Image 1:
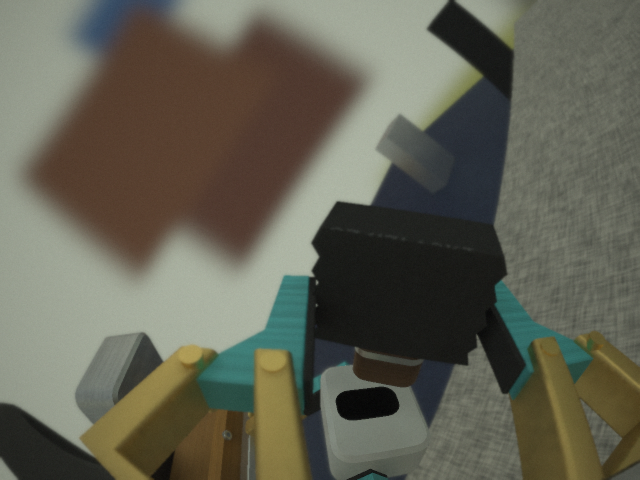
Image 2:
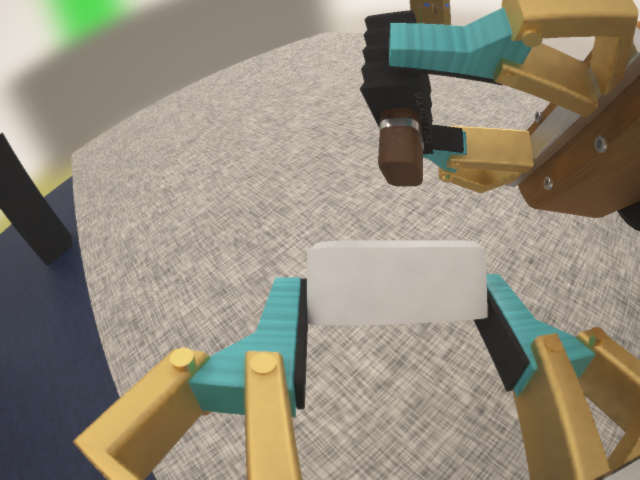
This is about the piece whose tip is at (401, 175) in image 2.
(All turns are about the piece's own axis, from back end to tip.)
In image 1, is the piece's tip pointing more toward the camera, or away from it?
Away
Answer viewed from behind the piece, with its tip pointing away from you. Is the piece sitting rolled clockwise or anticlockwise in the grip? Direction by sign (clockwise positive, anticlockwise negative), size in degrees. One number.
16
